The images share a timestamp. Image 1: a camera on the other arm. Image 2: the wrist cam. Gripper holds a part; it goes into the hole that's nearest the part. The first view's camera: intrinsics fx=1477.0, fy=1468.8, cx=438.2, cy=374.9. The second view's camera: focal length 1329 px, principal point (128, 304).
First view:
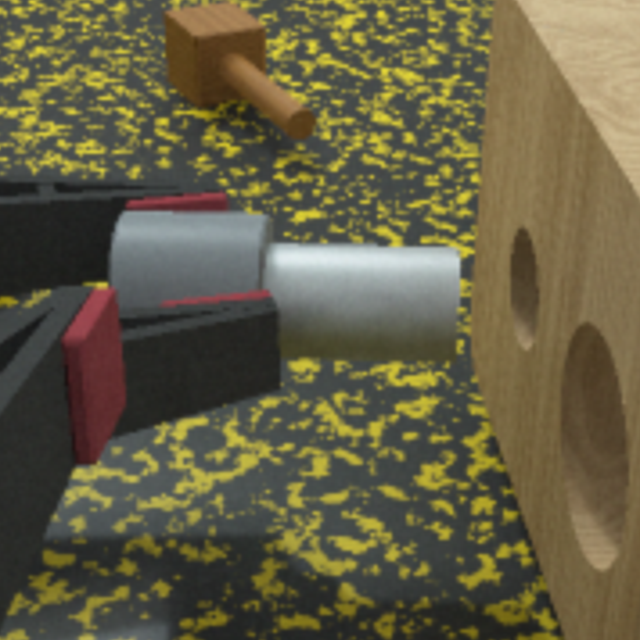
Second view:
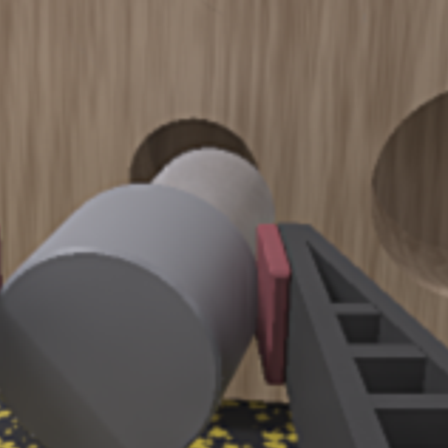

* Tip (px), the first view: (456, 305)
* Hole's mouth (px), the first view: (523, 288)
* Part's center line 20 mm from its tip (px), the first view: (320, 302)
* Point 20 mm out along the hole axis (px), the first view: (391, 293)
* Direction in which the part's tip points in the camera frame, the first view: [1.00, 0.02, 0.03]
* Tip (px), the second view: (212, 209)
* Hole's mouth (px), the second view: (193, 182)
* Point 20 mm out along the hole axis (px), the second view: (177, 229)
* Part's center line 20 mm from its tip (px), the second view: (173, 263)
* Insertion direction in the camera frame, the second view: [0.15, -0.39, 0.91]
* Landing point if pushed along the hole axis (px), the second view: (219, 185)
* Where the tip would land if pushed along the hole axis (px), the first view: (528, 302)

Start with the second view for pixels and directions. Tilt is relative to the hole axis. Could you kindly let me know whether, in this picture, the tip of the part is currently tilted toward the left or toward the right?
The tip is tilted toward the right.

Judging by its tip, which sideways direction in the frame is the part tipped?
Right

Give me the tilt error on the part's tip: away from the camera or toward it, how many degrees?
Toward the camera, 3°

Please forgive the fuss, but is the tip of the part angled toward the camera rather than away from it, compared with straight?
Yes

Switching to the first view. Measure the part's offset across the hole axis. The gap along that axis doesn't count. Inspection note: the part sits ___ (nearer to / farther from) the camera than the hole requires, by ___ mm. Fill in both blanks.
Nearer to, 3.0 mm

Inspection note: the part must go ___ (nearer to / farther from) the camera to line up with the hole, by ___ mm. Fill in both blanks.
Farther from, 3.0 mm
